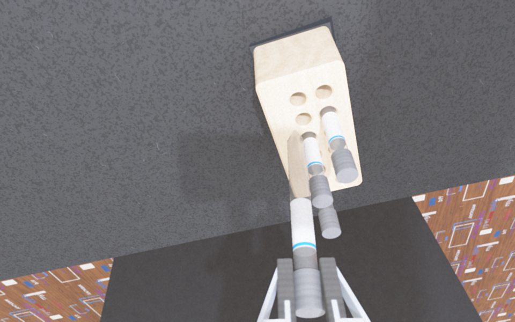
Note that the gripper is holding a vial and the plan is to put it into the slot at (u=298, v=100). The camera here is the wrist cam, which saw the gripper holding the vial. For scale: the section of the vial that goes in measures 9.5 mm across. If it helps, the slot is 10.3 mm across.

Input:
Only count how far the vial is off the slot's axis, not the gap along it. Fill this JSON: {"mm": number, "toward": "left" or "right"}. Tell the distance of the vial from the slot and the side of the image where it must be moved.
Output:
{"mm": 5.3, "toward": "right"}

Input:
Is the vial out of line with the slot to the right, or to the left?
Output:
left

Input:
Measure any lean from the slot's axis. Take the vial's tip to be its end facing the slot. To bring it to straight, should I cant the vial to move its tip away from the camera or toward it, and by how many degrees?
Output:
Tip away from the camera, 5°

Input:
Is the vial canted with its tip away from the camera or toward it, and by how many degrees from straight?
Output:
Tip toward the camera, 5°

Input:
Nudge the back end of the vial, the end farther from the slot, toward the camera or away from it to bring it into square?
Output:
Toward the camera

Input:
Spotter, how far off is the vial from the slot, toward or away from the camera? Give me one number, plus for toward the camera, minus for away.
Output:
-2.0 mm

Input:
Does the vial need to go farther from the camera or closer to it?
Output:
Closer to the camera, by 2.0 mm.

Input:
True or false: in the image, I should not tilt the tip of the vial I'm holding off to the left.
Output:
False

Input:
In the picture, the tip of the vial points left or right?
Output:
right
